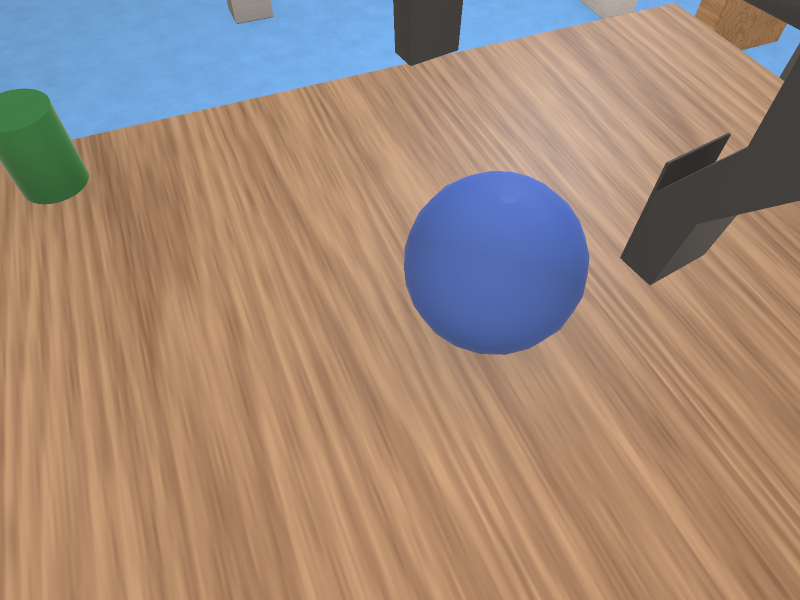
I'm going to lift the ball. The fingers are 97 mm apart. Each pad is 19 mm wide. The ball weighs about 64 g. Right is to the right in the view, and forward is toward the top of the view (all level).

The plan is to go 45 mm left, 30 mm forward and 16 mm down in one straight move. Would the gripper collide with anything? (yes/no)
yes
